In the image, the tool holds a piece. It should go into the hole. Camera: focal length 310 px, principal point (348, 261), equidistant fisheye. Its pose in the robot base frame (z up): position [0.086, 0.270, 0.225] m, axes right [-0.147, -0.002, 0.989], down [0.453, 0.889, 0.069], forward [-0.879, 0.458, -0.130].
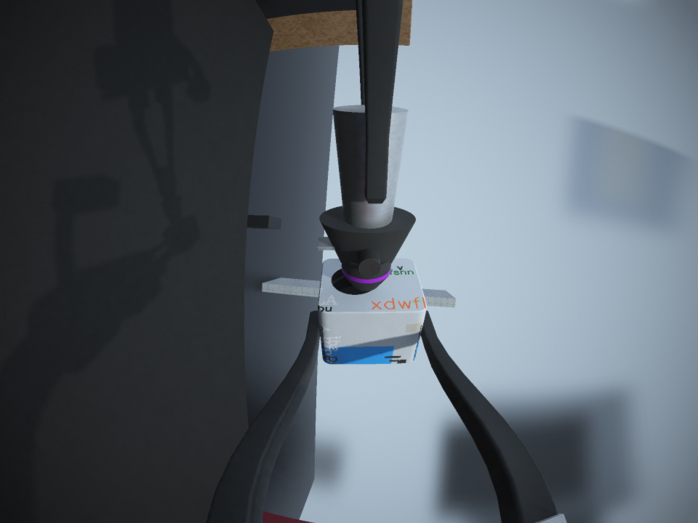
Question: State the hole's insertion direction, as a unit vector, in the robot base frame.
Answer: [-0.12, 0.99, -0.01]

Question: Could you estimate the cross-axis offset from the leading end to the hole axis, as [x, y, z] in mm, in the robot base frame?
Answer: [-2.4, -0.4, -4.4]

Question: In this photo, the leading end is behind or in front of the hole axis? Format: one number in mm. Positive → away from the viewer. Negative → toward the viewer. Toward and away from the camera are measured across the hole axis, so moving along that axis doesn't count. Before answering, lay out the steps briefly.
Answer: Leading end at (365, 283), hole at (354, 279)
Gap along the axis ≈ 0.8 mm
Pushed straight in, it lands at (365, 284)
Its miss has a component of 4.7 px toward the viewer
Scale that way ≈ 1.66 px/mm
Offset = 4.7 / 1.66 = 2.8 mm
=> -2.8

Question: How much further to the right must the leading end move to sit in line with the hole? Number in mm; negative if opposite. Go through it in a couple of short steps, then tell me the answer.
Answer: Leading end at (365, 283), hole at (354, 279)
Gap along the axis ≈ 0.8 mm
Pushed straight in, it lands at (365, 284)
Its miss has a component of 11.0 px to the right
Scale that way ≈ 2.69 px/mm
Offset = 11.0 / 2.69 = 4.1 mm
=> -4.1

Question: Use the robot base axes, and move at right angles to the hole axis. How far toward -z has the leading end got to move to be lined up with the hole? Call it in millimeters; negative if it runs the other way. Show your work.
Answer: Move to the right ≈ -4.1 mm, along [-0.10, 0.00, 0.99]
Move away from the viewer ≈ 2.8 mm, along [-0.99, -0.12, -0.10]
z: -4.1 × 0.99 + 2.8 × -0.1 = -4.3 mm
=> 4.3

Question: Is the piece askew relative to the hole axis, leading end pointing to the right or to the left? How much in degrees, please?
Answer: 0°

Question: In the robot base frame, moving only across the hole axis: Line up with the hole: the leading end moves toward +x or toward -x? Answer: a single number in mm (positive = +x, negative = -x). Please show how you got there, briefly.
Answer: Move to the right ≈ -4.1 mm, along [-0.10, 0.00, 0.99]
Move away from the viewer ≈ 2.8 mm, along [-0.99, -0.12, -0.10]
x: -4.1 × -0.1 + 2.8 × -0.99 = -2.4 mm
=> -2.4
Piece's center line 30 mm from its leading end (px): (368, 207)
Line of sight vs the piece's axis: 52°
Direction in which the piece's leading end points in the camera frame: [0.00, 0.83, 0.56]
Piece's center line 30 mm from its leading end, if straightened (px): (368, 207)
